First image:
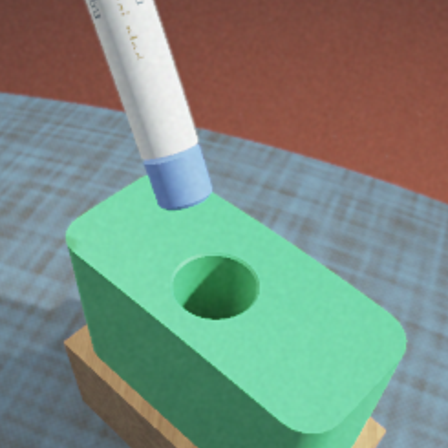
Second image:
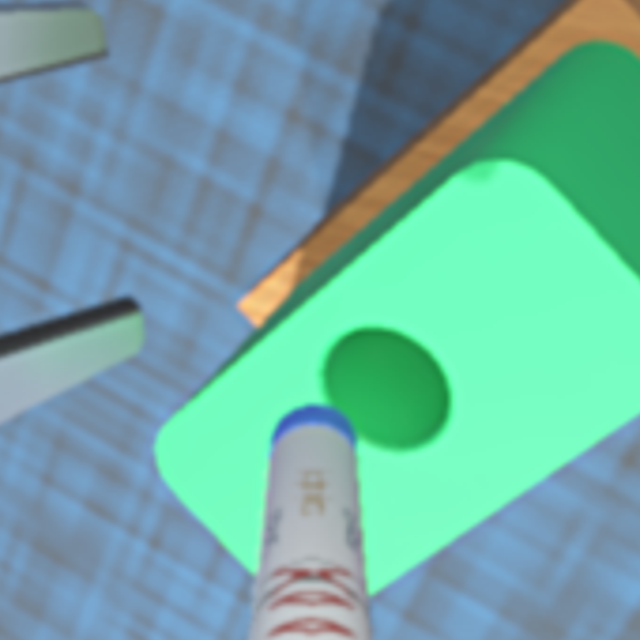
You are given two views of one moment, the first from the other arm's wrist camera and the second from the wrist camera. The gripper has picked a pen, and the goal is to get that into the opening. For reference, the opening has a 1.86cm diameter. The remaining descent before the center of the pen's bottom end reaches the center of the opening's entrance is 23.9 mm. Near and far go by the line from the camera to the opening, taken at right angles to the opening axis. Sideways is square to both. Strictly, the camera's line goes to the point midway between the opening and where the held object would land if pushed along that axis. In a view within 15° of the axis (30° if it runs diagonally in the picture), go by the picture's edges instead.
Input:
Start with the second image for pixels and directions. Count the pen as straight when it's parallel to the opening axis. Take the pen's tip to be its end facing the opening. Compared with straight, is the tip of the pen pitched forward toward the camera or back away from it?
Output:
The tip is pitched back away from the camera.

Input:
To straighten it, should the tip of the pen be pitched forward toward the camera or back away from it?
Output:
The tip should be pitched forward toward the camera.

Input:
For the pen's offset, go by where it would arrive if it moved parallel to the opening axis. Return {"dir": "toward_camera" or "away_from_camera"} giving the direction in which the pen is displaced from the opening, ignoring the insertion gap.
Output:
{"dir": "toward_camera"}

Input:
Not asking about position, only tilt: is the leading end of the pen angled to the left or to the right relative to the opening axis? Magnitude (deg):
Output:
Left, 10°
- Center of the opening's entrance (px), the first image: (215, 284)
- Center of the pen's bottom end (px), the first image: (186, 201)
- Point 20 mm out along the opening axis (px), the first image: (217, 217)
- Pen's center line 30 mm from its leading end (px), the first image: (136, 50)
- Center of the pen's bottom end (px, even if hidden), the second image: (313, 443)
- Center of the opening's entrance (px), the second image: (384, 389)
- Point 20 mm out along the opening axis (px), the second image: (325, 467)
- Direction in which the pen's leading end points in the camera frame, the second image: [-0.02, -0.18, 0.98]
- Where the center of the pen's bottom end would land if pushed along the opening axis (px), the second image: (385, 351)
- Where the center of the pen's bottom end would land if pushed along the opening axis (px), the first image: (187, 283)
